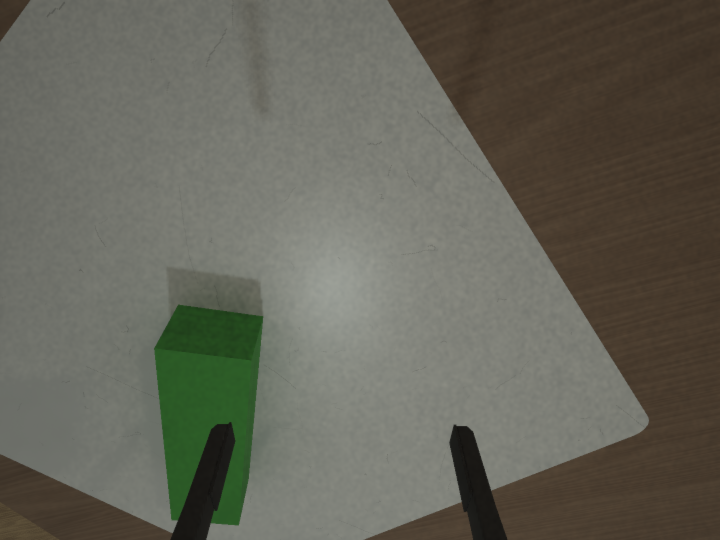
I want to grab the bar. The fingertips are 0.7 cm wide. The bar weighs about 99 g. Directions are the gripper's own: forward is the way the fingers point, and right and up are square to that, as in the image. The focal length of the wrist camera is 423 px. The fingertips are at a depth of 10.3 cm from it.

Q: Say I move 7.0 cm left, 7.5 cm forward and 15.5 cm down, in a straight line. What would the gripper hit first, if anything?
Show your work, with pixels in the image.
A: Path of the gripper's tip: (343, 432) to (223, 482)
Height above the table: 7.4 cm to -0.1 cm
After 12.1 cm, a finger hits the bar at (189, 477).
Answer: The bar

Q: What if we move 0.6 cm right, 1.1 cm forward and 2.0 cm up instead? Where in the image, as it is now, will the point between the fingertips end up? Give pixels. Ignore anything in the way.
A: (370, 341)

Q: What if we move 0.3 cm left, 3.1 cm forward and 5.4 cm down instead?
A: (335, 448)

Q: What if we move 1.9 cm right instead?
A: (419, 432)
